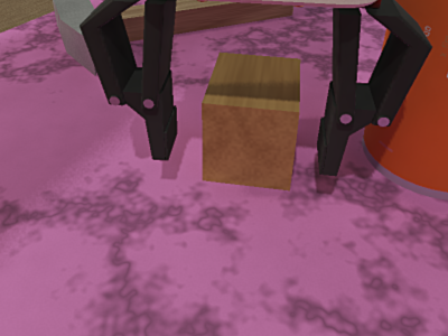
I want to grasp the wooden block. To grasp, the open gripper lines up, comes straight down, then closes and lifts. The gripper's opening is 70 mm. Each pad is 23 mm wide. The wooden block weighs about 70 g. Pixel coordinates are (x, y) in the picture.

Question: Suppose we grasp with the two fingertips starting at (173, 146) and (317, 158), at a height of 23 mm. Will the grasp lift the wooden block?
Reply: Yes.
